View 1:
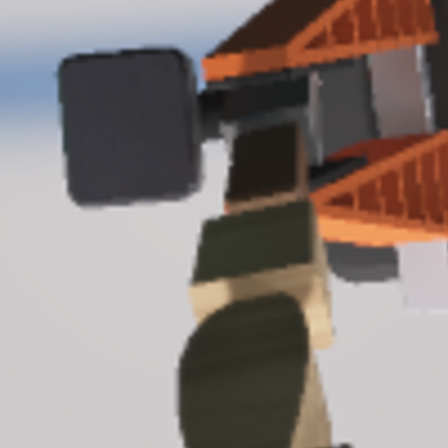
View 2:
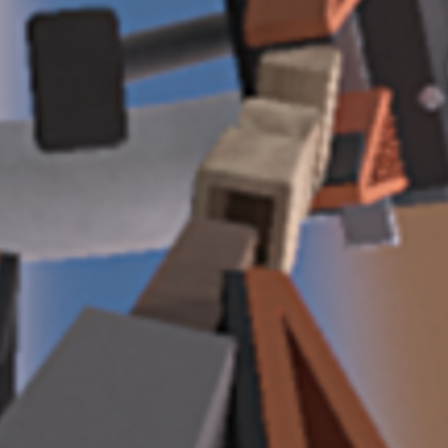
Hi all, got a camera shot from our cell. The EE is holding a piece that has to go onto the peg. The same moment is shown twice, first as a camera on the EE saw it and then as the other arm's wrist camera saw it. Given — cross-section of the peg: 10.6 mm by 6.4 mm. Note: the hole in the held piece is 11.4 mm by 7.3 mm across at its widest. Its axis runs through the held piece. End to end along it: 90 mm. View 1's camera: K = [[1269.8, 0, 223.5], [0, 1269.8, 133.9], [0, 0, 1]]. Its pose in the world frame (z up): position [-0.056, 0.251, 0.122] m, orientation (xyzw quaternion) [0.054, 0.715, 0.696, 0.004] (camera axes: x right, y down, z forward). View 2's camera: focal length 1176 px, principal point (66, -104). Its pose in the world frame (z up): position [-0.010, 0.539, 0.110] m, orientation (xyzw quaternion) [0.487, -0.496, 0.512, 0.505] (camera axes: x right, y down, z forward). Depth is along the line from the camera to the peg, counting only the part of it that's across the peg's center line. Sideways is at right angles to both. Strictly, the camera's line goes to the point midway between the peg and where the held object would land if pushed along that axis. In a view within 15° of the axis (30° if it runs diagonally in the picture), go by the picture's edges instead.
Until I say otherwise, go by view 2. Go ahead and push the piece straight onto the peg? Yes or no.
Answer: Yes. It's lined up and straight, so slide it straight on.

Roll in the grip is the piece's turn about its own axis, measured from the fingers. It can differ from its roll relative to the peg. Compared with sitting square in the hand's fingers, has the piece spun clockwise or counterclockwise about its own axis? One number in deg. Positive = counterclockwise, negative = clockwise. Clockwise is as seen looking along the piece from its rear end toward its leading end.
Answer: 18

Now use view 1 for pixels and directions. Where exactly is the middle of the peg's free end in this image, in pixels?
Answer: (266, 214)

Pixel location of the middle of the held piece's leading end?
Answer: (265, 245)

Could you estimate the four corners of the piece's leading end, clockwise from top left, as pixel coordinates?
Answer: (201, 219), (312, 196), (330, 271), (220, 293)

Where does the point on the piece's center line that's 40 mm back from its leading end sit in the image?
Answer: (256, 392)

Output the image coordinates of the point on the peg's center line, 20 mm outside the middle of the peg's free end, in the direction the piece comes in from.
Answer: (262, 270)

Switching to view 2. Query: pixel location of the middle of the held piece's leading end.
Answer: (235, 243)

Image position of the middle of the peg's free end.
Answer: (217, 272)

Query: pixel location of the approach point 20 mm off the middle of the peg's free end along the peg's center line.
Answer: (243, 217)

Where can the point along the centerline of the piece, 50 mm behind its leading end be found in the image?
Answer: (280, 144)

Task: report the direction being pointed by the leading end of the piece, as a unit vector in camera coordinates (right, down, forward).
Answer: [-0.27, 0.00, -0.96]

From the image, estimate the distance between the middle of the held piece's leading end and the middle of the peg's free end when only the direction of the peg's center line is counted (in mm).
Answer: 10.8 mm

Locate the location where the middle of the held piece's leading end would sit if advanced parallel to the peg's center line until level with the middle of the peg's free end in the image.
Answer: (220, 275)

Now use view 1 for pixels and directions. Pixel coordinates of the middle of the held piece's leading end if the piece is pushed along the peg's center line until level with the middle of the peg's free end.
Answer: (267, 216)

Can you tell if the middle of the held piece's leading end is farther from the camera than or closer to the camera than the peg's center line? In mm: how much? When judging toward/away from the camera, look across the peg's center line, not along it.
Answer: Farther, 0.3 mm

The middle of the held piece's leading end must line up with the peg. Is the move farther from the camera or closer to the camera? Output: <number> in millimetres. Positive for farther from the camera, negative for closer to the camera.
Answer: -0.3
